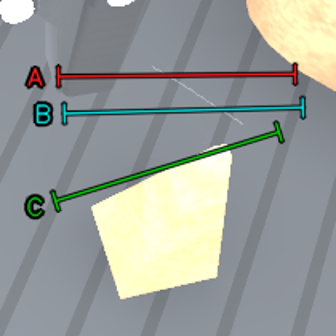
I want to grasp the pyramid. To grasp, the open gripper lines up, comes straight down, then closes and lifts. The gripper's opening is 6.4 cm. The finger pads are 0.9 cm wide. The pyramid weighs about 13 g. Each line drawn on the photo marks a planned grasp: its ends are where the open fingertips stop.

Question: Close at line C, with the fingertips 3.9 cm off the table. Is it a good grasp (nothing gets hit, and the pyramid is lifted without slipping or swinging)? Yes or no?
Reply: Yes
